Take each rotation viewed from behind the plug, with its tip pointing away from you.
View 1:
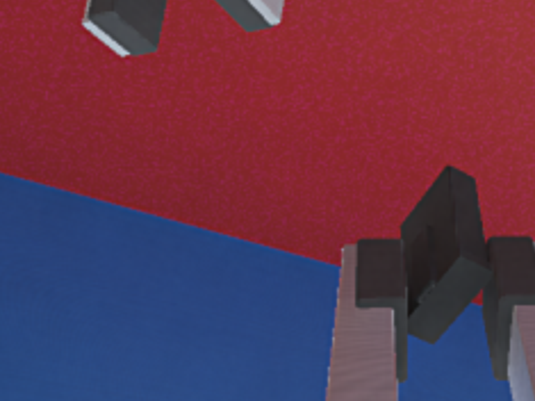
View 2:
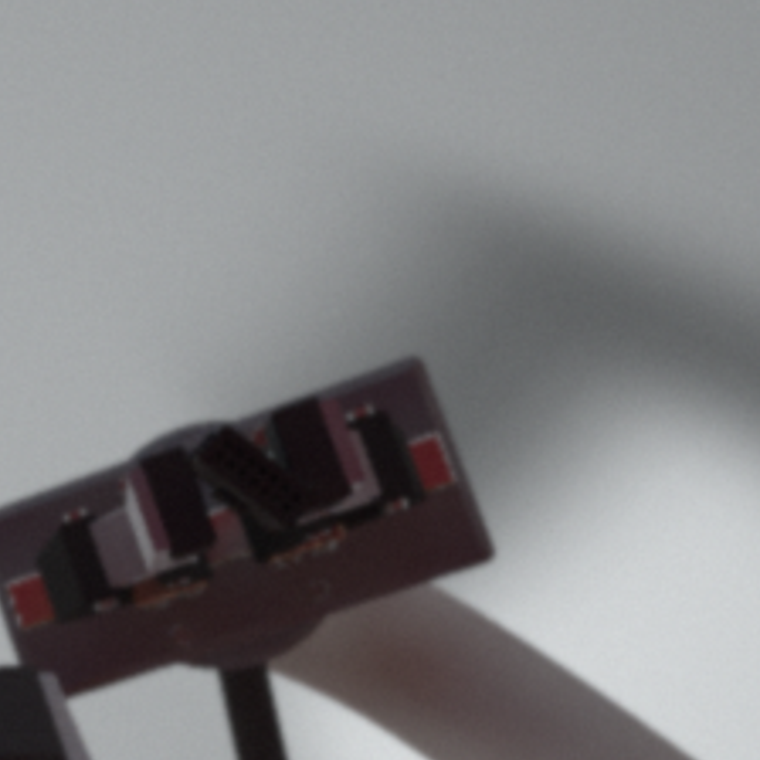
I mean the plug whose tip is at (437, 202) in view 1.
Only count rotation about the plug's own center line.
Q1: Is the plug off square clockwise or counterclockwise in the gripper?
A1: clockwise
